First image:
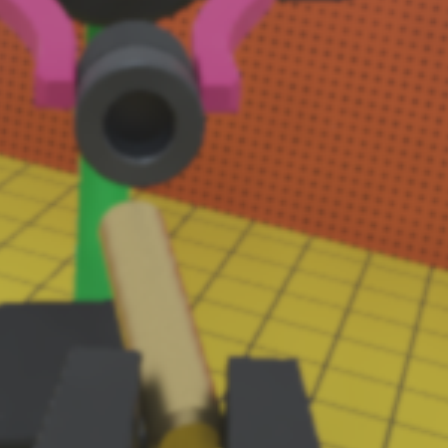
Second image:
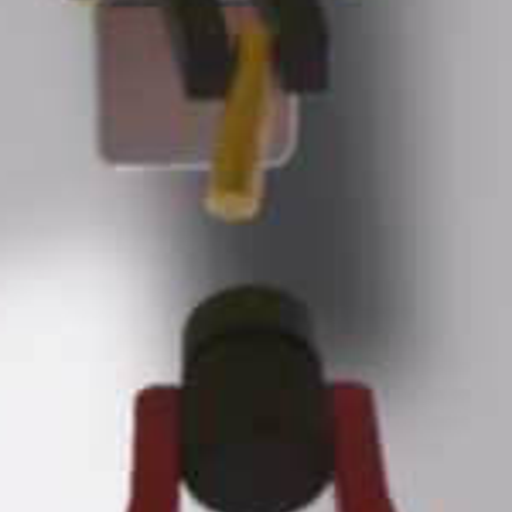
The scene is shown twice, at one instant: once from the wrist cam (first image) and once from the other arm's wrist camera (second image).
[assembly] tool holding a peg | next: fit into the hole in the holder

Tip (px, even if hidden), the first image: (130,223)
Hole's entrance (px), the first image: (139,126)
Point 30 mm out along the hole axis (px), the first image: (149,217)
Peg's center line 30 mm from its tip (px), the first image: (184,424)
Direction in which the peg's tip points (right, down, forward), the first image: [-0.20, -0.50, 0.84]
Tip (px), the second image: (231,206)
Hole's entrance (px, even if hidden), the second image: (249,338)
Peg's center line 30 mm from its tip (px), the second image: (256,52)
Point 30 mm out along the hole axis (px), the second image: (242,200)
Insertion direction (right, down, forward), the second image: [-0.03, 0.68, -0.73]
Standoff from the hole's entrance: 24 mm
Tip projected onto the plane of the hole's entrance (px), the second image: (236,317)
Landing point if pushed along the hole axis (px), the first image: (125,151)

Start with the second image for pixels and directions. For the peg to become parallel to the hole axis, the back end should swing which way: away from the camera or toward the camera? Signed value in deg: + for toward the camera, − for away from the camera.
-13.5

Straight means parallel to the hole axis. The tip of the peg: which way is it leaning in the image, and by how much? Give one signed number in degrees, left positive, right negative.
8.7°

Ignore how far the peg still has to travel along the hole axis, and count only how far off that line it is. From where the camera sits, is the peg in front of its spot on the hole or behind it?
in front

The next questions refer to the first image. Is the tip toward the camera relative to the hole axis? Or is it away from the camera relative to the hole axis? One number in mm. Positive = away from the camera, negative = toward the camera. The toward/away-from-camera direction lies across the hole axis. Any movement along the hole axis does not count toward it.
3

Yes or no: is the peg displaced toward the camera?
No
